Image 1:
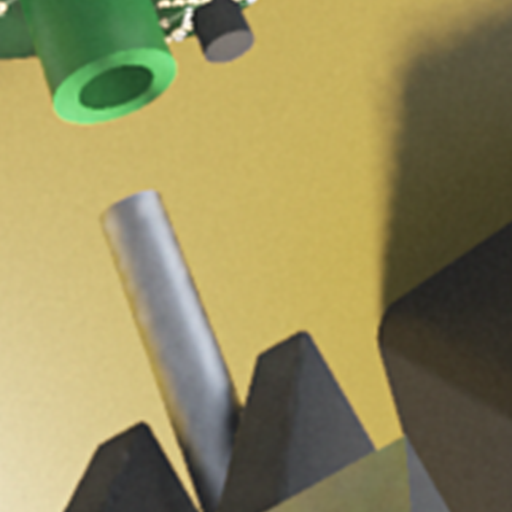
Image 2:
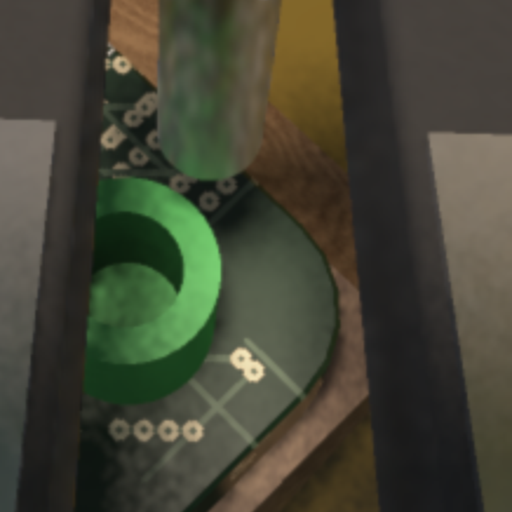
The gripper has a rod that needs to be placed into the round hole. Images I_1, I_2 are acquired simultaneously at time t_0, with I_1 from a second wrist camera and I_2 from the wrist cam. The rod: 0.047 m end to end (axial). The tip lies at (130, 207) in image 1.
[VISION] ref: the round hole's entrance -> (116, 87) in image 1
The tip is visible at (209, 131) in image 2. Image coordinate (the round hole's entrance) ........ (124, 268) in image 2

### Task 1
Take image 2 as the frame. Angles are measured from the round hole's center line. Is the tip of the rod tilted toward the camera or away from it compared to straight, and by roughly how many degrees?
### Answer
Toward the camera, 4.1°

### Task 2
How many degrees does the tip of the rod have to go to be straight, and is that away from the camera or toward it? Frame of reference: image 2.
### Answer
4.1°, away from the camera

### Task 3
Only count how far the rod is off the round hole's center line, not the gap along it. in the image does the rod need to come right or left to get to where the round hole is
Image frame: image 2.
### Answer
left

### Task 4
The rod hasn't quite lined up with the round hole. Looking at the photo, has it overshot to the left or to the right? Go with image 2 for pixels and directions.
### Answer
It has overshot to the right.

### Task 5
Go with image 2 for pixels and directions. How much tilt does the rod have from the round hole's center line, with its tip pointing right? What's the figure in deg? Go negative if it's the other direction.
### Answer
-0.2

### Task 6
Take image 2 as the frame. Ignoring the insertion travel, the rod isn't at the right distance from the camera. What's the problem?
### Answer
It's too far from the camera.
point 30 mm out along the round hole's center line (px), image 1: (205, 333)
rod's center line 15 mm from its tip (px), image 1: (175, 329)
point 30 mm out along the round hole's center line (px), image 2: (116, 145)
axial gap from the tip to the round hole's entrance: 10.4 mm
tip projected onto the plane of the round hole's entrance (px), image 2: (206, 174)
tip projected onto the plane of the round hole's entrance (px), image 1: (104, 132)
